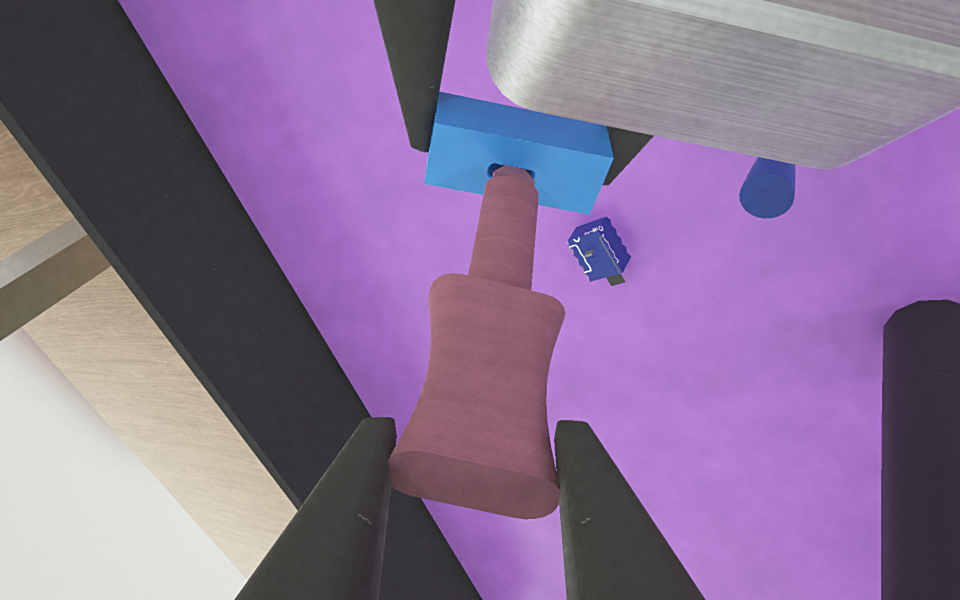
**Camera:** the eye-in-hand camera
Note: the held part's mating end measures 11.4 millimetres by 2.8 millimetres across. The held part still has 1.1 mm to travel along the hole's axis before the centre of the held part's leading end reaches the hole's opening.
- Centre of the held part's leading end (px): [514, 169]
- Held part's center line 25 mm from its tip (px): [507, 223]
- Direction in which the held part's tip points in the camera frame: [0.11, -0.68, 0.73]
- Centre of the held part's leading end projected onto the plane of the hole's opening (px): [514, 167]

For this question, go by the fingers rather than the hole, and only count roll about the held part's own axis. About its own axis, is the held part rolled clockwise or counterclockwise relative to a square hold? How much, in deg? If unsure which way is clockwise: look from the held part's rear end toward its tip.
Clockwise, 12 degrees

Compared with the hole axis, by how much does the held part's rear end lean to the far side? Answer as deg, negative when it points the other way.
-3

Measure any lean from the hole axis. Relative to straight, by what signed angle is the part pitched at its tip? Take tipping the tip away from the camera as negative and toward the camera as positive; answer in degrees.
-3°

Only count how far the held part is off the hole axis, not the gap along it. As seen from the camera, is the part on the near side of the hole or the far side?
near

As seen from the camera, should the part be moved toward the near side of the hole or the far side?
far

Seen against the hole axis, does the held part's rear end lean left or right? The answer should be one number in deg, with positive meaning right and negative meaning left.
-5

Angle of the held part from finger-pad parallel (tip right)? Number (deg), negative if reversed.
+6

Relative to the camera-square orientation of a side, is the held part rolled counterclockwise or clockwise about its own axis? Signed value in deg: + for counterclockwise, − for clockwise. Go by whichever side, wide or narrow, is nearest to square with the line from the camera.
-8
